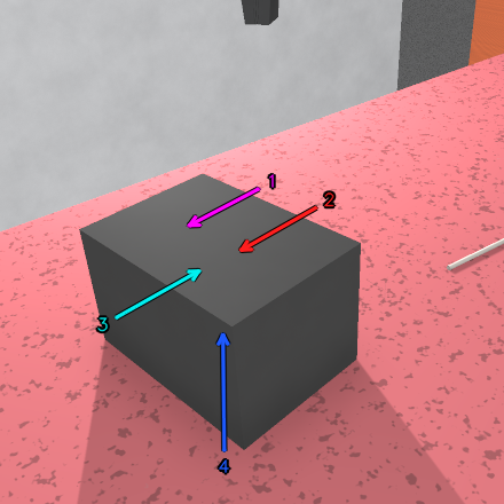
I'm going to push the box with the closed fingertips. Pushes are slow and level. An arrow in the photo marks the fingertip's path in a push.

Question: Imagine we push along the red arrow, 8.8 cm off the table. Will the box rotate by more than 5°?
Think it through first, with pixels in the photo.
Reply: The push goes from [315, 207] to [241, 249].
In the photo, it goes mostly left.
The center of mass is at [221, 295]. Projected to the push's height, it's at [215, 242].
The push's line passes below the center of mass.
Pushing left, below the center of mass, turns it clockwise.
Answer: Yes.
